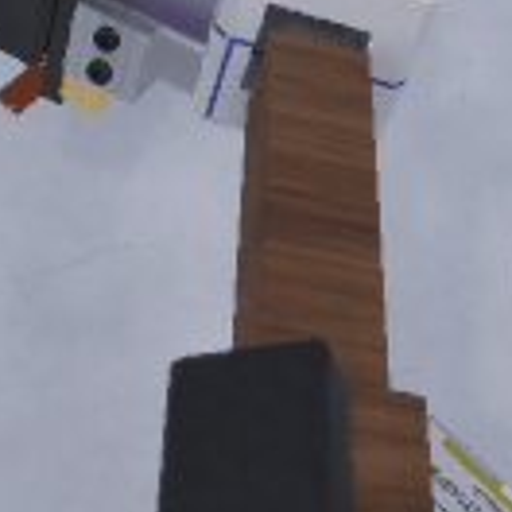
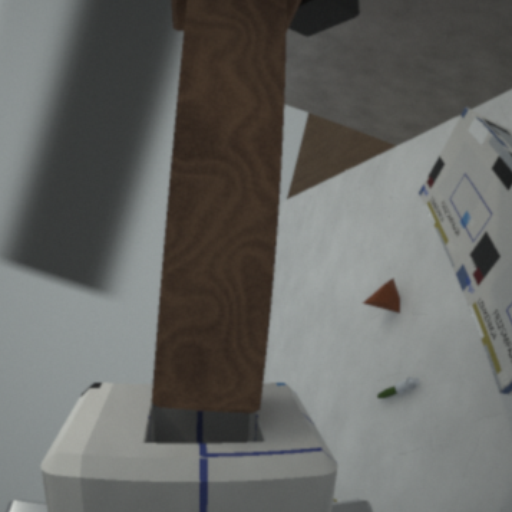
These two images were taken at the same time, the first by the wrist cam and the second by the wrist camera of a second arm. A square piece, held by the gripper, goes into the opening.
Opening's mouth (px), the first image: [304, 62]
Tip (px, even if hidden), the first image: [306, 75]
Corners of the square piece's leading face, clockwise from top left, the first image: [277, 32], [361, 53], [334, 115], [254, 96]
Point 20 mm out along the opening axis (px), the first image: [296, 135]
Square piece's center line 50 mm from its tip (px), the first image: [306, 324]
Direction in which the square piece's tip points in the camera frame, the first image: [0.00, -0.74, 0.67]
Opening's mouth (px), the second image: [203, 417]
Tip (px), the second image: [203, 396]
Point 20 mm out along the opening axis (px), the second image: [204, 297]
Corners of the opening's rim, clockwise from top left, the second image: [153, 396], [250, 396], [264, 440], [144, 442]
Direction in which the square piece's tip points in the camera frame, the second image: [-0.08, 0.99, -0.06]
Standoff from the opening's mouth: 3.5 mm
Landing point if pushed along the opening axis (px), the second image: [203, 416]
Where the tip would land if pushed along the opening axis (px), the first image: [308, 63]
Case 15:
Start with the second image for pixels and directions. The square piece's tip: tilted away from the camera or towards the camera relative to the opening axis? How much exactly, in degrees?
Towards, 5°
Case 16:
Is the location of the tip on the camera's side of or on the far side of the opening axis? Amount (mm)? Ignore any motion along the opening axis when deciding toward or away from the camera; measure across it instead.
Far side, 0.6 mm
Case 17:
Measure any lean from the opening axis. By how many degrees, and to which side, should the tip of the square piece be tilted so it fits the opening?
5° to the right
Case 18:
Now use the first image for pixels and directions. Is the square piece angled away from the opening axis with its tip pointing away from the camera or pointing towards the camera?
Towards
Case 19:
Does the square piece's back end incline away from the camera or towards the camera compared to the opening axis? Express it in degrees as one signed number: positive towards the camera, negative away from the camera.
-6
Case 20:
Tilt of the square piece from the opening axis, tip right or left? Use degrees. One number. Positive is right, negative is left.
-4
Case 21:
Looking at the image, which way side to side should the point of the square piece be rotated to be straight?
Right
